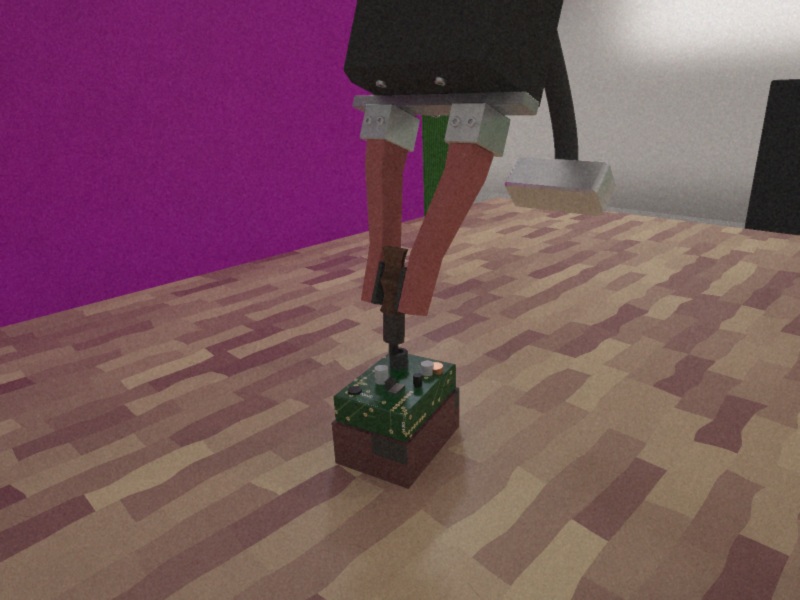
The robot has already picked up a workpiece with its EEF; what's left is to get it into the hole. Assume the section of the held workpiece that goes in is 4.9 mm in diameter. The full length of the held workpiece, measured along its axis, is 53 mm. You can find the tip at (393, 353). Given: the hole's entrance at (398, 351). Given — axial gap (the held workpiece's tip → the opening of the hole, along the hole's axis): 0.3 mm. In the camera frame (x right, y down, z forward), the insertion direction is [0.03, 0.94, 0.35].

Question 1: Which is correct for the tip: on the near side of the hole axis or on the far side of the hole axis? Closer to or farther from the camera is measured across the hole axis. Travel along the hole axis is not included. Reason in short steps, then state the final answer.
Tip at (393, 353), hole at (398, 351)
Gap along the axis ≈ 0.3 mm
Pushed straight in, it lands at (393, 353)
Its miss has a component of 2.0 px to the near side
Scale that way ≈ 0.9 px/mm
Offset = 2.0 / 0.9 = 2.2 mm
Answer: Near side
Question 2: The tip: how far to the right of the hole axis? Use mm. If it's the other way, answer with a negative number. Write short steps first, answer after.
Tip at (393, 353), hole at (398, 351)
Gap along the axis ≈ 0.3 mm
Pushed straight in, it lands at (393, 353)
Its miss has a component of 5.0 px left
Scale that way ≈ 2.02 px/mm
Offset = 5.0 / 2.02 = 2.5 mm
Answer: -2.5
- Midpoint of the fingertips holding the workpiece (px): (393, 307)
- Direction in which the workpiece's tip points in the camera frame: [-0.02, 0.94, 0.33]
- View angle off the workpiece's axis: 64°
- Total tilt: 3°
